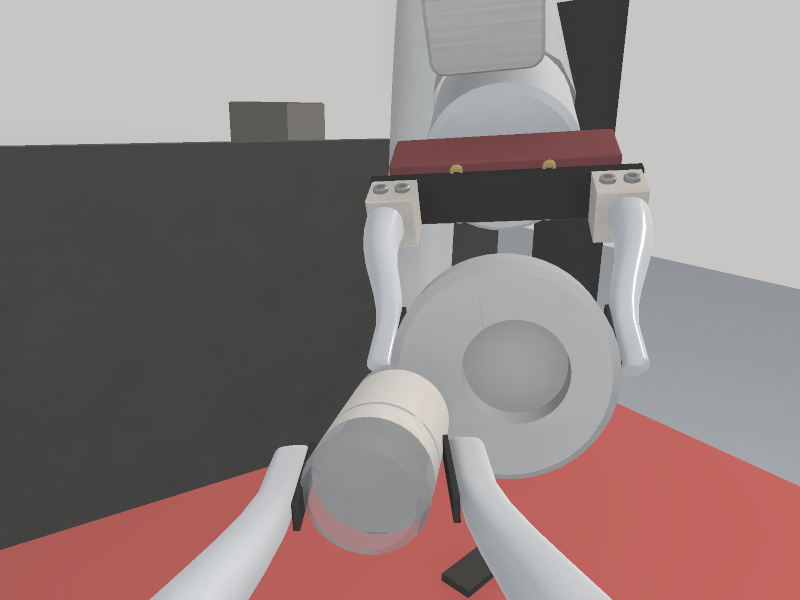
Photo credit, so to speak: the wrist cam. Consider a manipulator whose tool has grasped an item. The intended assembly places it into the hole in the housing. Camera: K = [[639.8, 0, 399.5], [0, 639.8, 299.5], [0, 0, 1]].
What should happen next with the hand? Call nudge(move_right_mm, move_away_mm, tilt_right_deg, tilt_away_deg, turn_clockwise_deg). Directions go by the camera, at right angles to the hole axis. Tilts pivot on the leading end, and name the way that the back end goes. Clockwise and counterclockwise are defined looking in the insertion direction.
nudge(24.1, -10.9, 0, 0, 0)
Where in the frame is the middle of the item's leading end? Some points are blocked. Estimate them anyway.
(402, 408)
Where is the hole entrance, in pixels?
(515, 372)
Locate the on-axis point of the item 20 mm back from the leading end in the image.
(386, 443)
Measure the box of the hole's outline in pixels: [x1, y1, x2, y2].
[461, 320, 570, 423]
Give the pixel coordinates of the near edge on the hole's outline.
(527, 321)
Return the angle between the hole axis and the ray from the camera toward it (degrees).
18
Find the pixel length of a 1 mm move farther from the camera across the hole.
4.0
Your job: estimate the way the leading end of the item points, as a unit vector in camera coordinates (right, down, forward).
[0.16, -0.19, 0.97]
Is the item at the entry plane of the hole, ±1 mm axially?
No
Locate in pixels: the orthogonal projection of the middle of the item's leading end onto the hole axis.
(516, 387)
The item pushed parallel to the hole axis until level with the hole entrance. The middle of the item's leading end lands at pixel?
(409, 392)
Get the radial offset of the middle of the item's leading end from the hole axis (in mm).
26.4
